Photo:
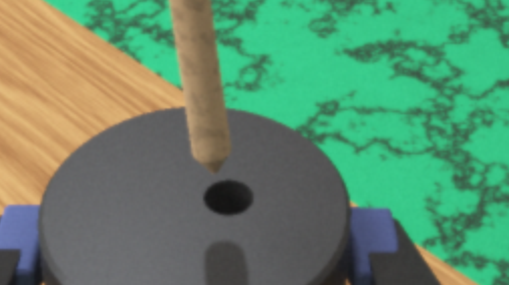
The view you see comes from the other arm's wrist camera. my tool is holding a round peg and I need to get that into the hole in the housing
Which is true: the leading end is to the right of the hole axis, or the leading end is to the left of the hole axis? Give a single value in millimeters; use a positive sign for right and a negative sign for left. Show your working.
Leading end at (214, 171), hole at (228, 197)
Gap along the axis ≈ 8.9 mm
Pushed straight in, it lands at (215, 216)
Its miss has a component of 13.3 px left
Scale that way ≈ 6.39 px/mm
Offset = 13.3 / 6.39 = 2.1 mm
=> -2.1

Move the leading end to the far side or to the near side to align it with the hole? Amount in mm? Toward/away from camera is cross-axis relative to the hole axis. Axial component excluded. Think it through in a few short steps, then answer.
Leading end at (214, 171), hole at (228, 197)
Gap along the axis ≈ 8.9 mm
Pushed straight in, it lands at (215, 216)
Its miss has a component of 18.6 px to the near side
Scale that way ≈ 4.57 px/mm
Offset = 18.6 / 4.57 = 4.1 mm
=> Far side, 4.1 mm

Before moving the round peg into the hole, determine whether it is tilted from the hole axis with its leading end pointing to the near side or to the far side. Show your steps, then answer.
Leading end at (214, 171)
20 mm back along its center line: (197, 52)
If it were straight, that would be at (213, 61)
The difference has a component of 11.8 px to the far side
At about 4.03 px/mm, that's 11.8 / 4.03 = 2.9 mm
Its back end leans asin(2.9 / 20) = 8° that way, so its leading end points to the near side
=> Near side
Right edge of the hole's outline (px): (253, 197)
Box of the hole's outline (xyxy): [203, 180, 253, 215]
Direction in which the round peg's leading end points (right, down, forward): [0.12, 0.95, 0.29]
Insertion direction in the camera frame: [-0.01, 0.90, 0.43]
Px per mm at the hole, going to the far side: 4.5
